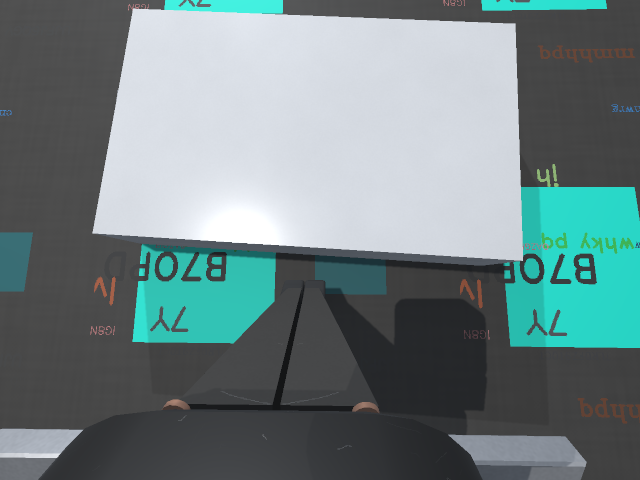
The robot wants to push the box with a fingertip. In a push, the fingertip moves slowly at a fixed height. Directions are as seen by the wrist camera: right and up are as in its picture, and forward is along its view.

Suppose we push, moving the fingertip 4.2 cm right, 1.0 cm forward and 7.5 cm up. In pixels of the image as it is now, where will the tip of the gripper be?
(388, 139)

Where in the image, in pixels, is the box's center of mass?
(313, 142)

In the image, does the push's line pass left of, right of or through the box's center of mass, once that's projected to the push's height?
Right of it

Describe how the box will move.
It slides, and turns counterclockwise by about 30° (seen from above).

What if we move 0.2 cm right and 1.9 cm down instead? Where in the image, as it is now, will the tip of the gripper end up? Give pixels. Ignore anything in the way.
(308, 331)
